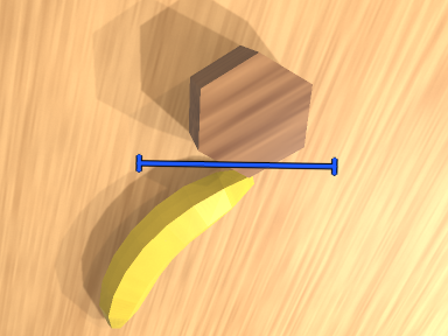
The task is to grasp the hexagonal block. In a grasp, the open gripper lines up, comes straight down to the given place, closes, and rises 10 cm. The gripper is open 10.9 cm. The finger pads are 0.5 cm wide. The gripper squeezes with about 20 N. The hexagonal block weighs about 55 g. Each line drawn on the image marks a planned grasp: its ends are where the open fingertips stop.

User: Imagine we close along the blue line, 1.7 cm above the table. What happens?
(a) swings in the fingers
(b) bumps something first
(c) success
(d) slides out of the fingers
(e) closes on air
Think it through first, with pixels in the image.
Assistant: Open fingertips: (139, 163) and (334, 166)
Way in: clear.
The fingers overlap it by 2.1 cm from their tips.
They meet a corner or a slope.
That's too steep for friction to hold.
Answer: d
